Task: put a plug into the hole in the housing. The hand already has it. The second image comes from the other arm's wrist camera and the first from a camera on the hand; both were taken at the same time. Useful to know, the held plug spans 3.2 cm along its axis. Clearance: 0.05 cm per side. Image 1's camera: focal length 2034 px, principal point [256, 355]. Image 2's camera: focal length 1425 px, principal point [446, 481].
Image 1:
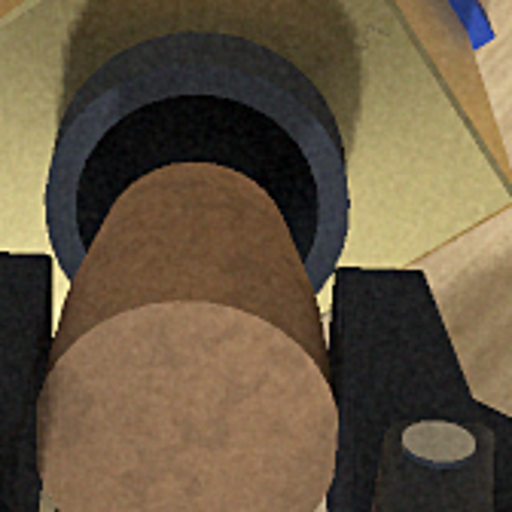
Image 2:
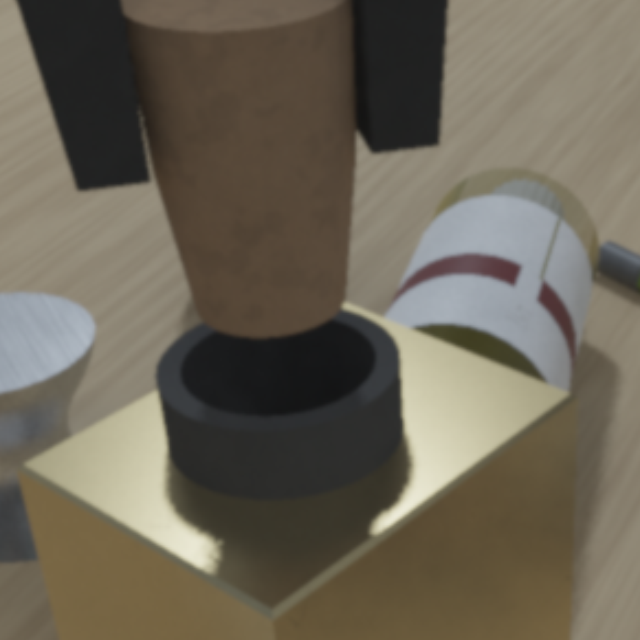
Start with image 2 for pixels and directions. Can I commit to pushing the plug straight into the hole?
Yes. It's lined up and straight, so push it straight in.
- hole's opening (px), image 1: [197, 210]
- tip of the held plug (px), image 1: [195, 250]
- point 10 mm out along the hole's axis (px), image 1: [195, 258]
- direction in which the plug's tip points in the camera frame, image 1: [-0.01, -0.46, 0.89]
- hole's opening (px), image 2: [278, 362]
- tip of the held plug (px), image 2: [271, 299]
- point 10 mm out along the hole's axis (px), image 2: [269, 279]
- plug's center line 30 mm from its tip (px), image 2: [237, 11]
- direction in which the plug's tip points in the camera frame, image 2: [0.03, 0.81, 0.58]
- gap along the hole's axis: 7.4 mm
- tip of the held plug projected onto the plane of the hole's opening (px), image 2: [278, 360]
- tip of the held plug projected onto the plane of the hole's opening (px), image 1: [196, 215]
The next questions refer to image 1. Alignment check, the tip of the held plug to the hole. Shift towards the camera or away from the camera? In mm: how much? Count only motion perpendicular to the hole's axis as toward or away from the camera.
towards, 0.5 mm
